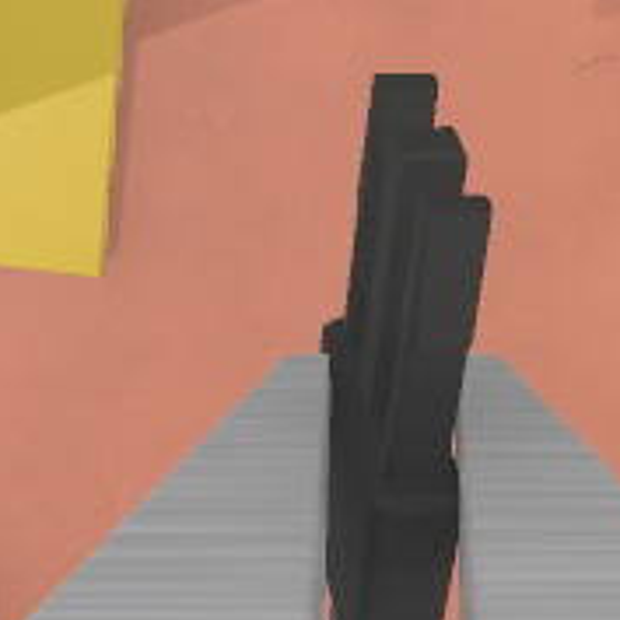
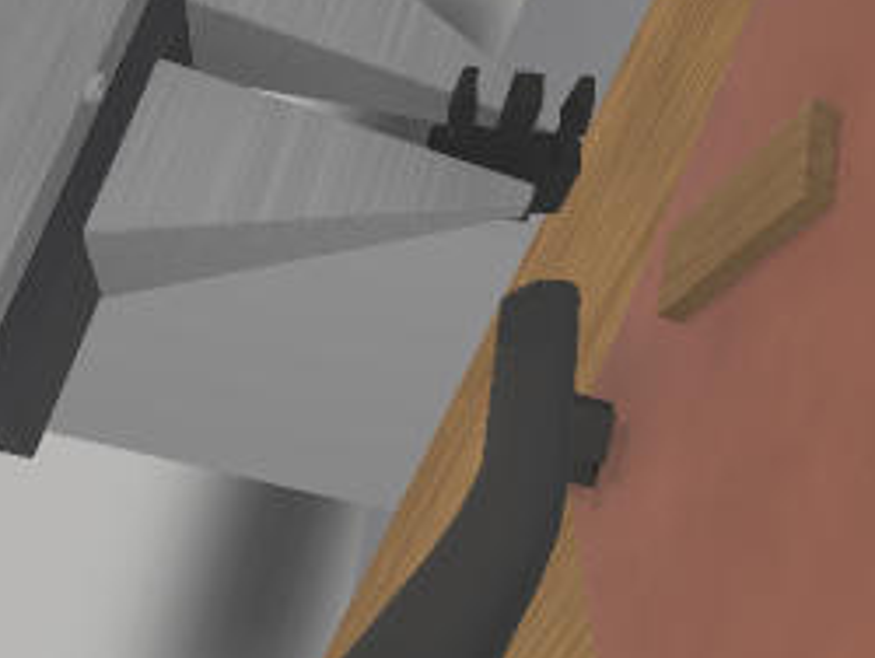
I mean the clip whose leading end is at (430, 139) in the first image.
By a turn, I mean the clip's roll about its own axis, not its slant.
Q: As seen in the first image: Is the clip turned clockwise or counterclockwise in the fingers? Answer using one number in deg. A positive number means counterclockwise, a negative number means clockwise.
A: 12

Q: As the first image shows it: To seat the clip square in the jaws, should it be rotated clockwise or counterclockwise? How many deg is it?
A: Clockwise, 12 degrees

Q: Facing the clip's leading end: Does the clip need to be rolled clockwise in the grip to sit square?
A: Yes

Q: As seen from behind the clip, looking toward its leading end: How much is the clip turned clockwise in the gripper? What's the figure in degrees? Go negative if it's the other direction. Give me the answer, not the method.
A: 12
